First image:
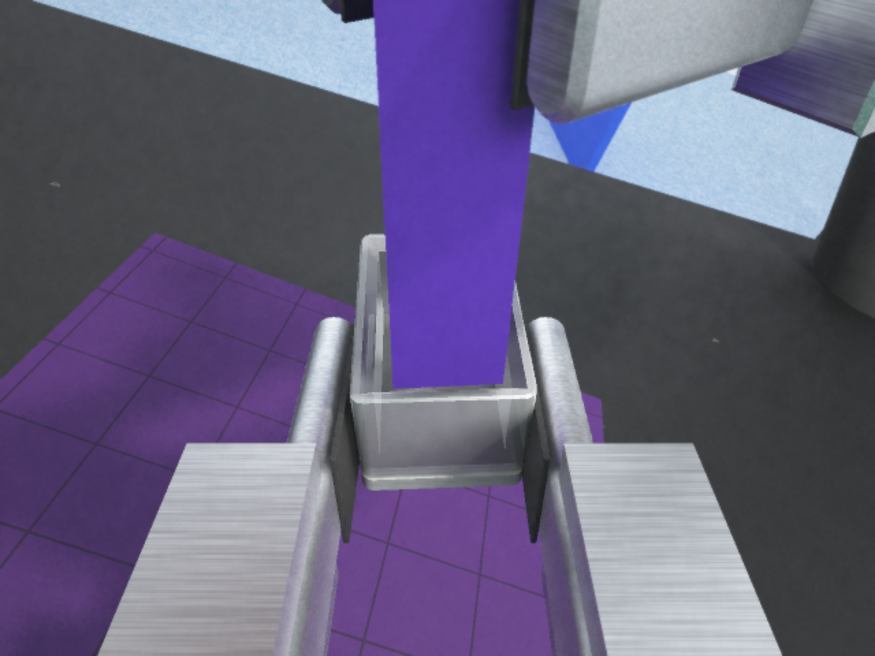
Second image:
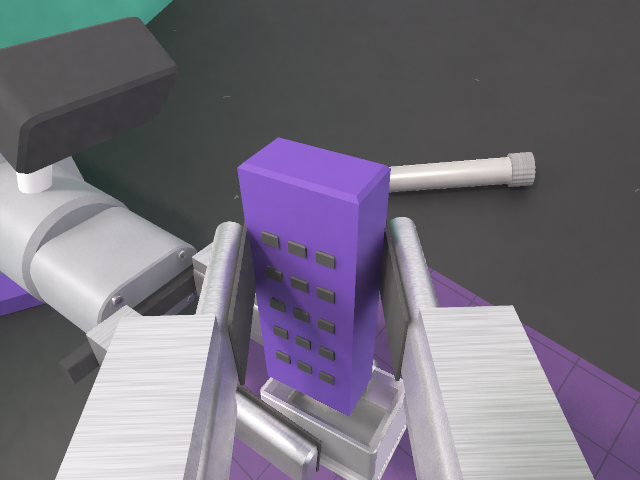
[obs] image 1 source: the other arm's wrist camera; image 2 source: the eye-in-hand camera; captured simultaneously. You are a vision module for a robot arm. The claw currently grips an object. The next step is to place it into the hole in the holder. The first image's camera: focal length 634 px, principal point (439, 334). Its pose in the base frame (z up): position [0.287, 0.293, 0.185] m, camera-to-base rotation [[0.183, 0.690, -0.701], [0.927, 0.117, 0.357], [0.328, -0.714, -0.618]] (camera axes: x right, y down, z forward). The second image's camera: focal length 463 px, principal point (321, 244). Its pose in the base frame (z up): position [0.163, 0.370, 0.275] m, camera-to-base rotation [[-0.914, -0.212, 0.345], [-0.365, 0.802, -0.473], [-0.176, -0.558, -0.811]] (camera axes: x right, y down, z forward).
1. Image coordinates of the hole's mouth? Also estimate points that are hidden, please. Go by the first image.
(438, 304)
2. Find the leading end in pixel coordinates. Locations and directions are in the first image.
(440, 324)
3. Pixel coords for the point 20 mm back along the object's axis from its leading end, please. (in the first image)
(441, 224)
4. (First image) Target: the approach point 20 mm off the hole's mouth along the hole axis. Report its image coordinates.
(438, 209)
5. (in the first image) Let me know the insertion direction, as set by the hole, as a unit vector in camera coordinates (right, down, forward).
[-0.01, 0.71, 0.70]
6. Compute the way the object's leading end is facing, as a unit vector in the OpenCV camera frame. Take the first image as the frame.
[-0.01, 0.74, 0.67]
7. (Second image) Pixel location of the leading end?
(319, 378)
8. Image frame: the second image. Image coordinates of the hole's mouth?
(335, 387)
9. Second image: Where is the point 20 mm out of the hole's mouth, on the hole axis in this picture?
(333, 349)
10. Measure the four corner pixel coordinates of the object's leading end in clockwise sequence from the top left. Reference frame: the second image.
(295, 347), (367, 380), (347, 414), (272, 376)
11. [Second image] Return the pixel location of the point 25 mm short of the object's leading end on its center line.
(318, 331)
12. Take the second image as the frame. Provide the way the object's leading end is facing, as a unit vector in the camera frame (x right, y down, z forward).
[0.01, 0.77, 0.64]
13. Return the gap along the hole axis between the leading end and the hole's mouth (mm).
0.9
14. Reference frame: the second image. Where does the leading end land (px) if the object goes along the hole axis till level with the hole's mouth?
(319, 380)
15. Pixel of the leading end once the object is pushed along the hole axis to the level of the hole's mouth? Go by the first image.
(440, 328)
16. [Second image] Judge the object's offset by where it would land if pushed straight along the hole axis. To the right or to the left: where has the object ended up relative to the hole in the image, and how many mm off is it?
To the left, 5.2 mm
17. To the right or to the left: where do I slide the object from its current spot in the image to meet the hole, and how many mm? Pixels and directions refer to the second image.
To the right, 5.2 mm
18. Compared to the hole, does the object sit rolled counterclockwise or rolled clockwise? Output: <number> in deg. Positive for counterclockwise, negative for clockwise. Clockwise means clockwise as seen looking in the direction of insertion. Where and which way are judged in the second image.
+2
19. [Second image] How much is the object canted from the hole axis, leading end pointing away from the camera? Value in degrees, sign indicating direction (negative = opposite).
+2
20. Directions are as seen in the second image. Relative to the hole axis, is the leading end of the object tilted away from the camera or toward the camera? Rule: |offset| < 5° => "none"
none
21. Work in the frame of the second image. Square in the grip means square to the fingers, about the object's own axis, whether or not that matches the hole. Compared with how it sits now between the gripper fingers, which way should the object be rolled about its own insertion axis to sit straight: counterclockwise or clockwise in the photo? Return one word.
counterclockwise
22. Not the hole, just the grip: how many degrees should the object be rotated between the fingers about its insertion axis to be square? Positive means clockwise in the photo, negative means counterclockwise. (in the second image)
-31°
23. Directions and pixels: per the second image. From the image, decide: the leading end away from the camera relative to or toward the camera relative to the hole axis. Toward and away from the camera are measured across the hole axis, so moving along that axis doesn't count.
Away
